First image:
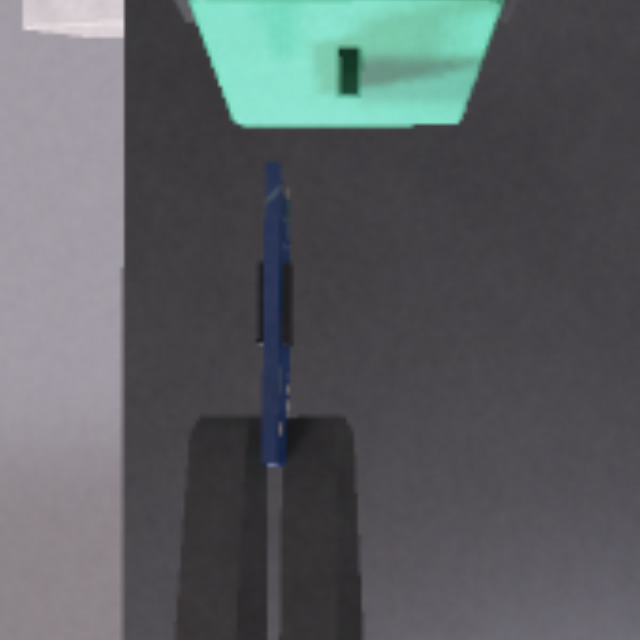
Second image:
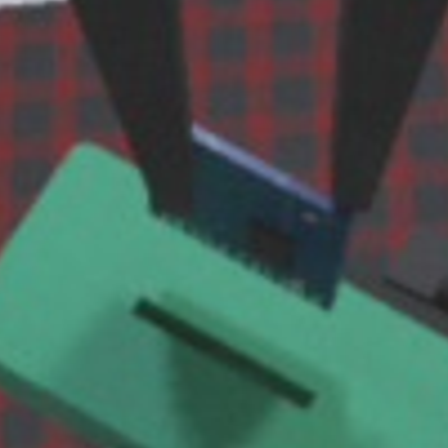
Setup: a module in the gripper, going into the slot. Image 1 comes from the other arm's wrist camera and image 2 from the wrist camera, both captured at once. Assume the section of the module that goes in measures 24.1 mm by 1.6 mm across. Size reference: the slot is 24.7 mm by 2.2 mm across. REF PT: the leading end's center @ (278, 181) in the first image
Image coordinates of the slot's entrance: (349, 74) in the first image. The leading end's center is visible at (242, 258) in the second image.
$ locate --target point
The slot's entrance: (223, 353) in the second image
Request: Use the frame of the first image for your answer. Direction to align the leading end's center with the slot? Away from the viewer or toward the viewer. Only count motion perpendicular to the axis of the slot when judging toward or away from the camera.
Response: toward
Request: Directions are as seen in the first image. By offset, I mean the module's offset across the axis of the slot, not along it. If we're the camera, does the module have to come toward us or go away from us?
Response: toward us
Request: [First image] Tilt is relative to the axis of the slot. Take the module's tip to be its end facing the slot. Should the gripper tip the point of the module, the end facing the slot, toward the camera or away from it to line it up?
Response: Toward the camera
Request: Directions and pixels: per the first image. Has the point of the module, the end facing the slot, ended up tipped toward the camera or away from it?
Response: Away from it
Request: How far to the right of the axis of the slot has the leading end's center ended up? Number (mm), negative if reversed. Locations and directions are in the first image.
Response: -8
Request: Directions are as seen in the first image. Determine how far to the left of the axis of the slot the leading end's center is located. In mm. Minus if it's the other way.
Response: +8
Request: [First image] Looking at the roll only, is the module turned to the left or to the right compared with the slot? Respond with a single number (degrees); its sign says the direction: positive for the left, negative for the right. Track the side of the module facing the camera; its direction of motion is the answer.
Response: +1
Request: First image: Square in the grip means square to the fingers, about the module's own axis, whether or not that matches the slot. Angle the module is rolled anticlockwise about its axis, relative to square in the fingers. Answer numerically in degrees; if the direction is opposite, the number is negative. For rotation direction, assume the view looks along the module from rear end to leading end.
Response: -30
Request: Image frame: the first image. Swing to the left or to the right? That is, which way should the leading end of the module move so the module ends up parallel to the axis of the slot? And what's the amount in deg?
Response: 0°
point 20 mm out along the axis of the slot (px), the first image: (350, 247)
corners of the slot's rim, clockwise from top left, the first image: (339, 48), (359, 47), (358, 97), (340, 97)
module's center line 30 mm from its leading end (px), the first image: (276, 451)
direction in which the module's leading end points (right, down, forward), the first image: [0.00, -0.96, 0.27]
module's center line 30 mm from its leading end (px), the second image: (245, 165)
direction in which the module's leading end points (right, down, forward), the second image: [-0.04, 0.30, 0.95]
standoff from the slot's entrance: 12 mm
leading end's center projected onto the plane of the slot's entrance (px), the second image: (243, 291)
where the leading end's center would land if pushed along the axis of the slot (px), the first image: (279, 78)
